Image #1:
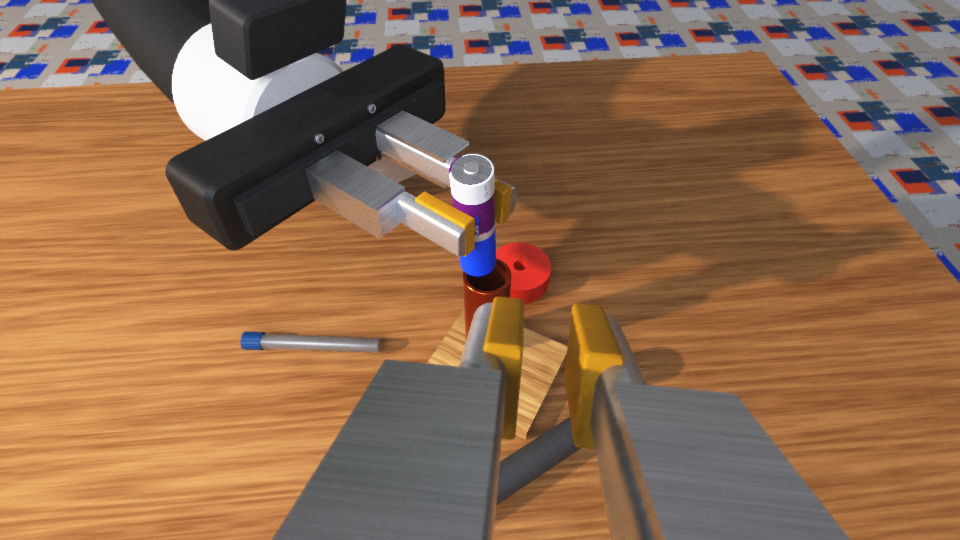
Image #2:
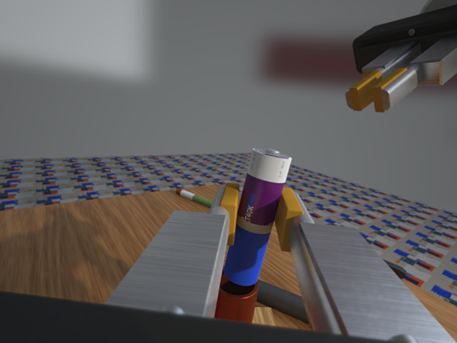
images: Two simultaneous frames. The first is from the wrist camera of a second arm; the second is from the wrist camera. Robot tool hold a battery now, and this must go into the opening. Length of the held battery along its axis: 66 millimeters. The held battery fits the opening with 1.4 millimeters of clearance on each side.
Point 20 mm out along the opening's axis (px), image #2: x=240, y=248
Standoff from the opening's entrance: 8.4 mm

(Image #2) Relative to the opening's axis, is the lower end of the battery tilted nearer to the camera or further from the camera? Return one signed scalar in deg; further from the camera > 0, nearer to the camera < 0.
-2

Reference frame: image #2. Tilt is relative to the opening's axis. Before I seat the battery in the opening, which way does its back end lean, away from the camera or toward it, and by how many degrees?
Away from the camera, by 2 degrees.
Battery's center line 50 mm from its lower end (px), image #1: x=473, y=194
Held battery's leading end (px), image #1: x=478, y=261
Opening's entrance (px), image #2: x=236, y=280
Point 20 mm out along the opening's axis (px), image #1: x=487, y=248
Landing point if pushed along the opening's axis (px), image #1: x=478, y=272
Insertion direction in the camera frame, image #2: [-0.11, 0.96, 0.25]

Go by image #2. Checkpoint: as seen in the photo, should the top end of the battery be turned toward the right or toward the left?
left
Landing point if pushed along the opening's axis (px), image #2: x=238, y=287
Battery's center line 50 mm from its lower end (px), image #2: x=264, y=183

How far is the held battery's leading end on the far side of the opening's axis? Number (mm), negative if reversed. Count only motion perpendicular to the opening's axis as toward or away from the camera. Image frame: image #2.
-4.6
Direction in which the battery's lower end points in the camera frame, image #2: [-0.21, 0.95, 0.22]
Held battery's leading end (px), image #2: x=240, y=273
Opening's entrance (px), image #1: x=487, y=274
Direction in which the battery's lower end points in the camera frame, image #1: [0.04, 0.56, 0.83]

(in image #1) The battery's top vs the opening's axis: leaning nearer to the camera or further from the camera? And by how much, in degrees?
Nearer, 6°

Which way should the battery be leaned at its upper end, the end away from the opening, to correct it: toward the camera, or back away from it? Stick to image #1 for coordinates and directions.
Back away from it
